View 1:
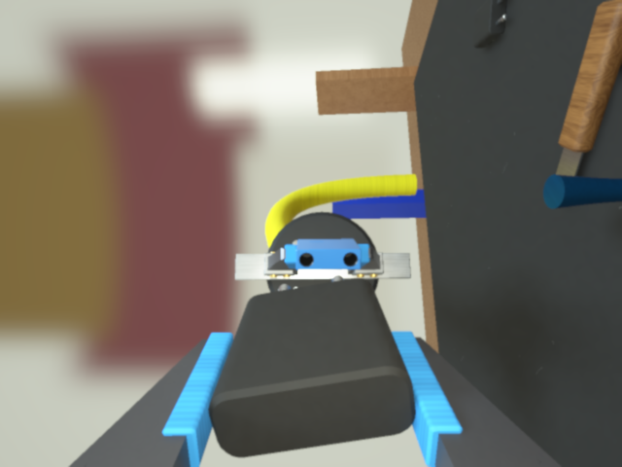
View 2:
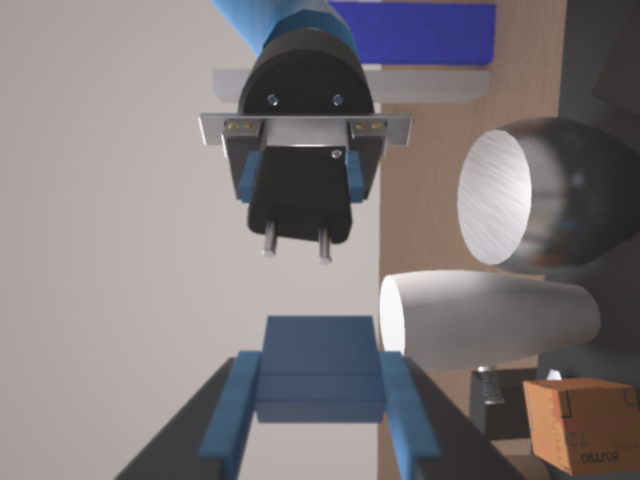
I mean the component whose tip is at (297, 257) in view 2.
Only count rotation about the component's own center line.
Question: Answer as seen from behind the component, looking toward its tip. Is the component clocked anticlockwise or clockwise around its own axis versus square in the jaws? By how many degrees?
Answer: Anticlockwise, 10.1°
